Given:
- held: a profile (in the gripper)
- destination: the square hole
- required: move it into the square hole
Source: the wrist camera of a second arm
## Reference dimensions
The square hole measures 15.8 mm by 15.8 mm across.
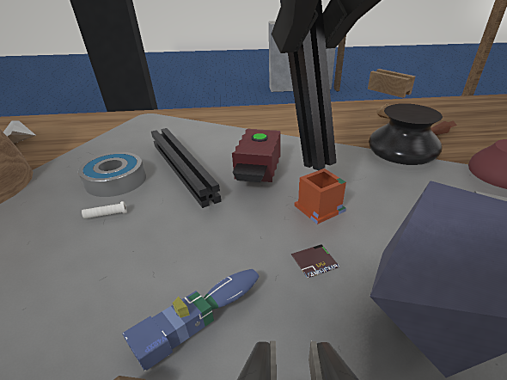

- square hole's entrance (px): (322, 179)
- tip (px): (320, 164)
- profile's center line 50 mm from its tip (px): (310, 82)
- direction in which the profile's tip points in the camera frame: [0.18, 0.85, 0.50]
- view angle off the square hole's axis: 59°
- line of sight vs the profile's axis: 70°
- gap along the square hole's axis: 11 mm
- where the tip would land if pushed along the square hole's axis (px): (318, 179)
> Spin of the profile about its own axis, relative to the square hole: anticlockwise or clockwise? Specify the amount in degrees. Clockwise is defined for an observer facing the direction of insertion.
0°
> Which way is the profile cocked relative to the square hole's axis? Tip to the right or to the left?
right
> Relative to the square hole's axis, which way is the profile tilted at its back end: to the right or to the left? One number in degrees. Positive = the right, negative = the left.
-12
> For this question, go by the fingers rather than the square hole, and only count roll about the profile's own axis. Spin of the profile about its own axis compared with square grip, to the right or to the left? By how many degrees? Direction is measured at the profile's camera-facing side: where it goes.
left, 1°
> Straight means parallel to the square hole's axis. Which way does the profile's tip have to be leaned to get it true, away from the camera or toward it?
Away
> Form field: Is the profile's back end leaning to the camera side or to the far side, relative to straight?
The back end leans 8° to the far side.
